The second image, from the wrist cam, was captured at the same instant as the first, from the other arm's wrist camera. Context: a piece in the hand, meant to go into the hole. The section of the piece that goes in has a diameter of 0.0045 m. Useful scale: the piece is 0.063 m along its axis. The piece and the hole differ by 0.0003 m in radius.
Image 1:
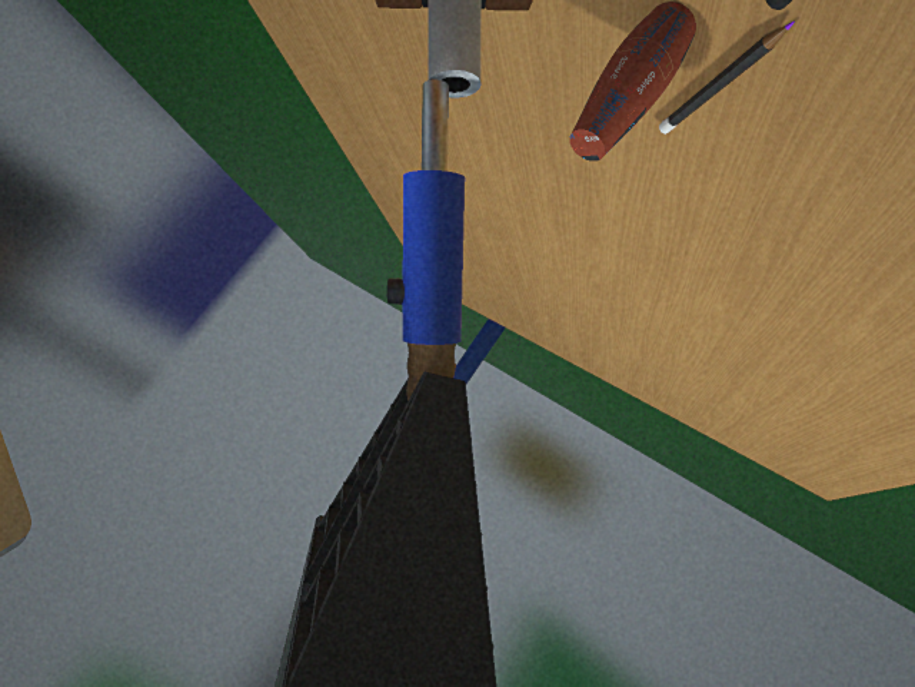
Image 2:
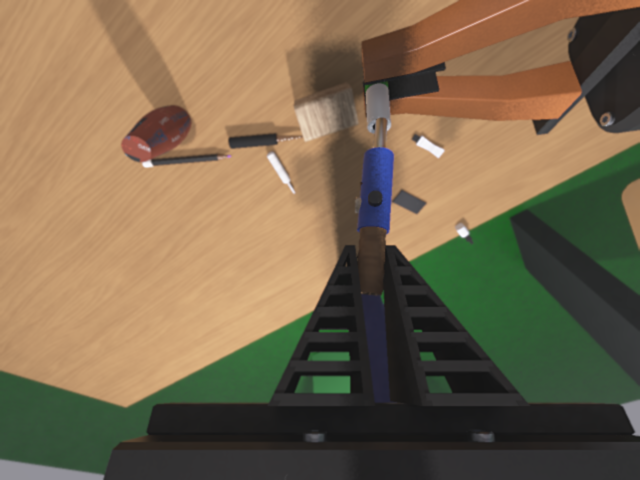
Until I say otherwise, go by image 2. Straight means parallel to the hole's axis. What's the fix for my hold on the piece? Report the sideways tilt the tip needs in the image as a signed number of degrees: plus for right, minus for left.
-7°
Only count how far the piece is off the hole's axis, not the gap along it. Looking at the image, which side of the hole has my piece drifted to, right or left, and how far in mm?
Right, 0.9 mm
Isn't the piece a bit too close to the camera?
Yes
